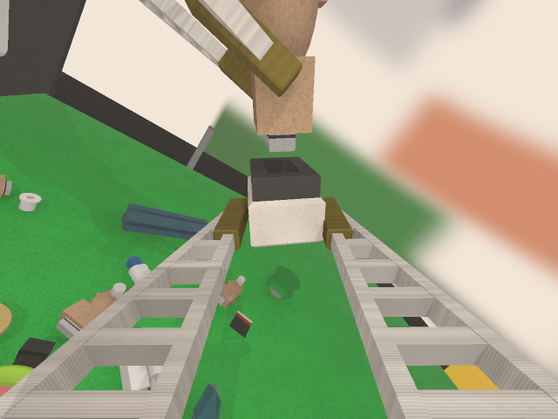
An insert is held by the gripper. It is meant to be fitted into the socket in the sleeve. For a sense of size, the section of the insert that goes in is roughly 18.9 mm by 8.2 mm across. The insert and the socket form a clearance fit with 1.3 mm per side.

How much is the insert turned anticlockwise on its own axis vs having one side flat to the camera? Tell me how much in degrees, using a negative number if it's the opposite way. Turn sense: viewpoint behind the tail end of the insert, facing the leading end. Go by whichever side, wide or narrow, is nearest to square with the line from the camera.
7.3
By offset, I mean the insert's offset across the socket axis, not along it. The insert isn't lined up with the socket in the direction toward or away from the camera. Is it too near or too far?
Too near
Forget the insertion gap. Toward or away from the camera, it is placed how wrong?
Too much toward the camera
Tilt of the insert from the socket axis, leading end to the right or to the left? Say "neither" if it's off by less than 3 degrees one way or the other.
neither
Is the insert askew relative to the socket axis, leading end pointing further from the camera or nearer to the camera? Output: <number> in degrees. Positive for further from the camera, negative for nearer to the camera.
4.7
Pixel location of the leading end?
(278,145)
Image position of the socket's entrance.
(279,165)
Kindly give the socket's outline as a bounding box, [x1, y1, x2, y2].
[263, 159, 300, 173]
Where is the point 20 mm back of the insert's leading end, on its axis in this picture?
(277,80)
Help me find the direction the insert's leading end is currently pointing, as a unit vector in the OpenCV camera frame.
[0.01, 0.89, 0.45]
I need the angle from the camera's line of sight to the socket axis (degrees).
77.5 degrees
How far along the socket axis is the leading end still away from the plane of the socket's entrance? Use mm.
8 mm
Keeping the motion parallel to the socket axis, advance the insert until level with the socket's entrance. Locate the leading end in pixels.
(278,167)
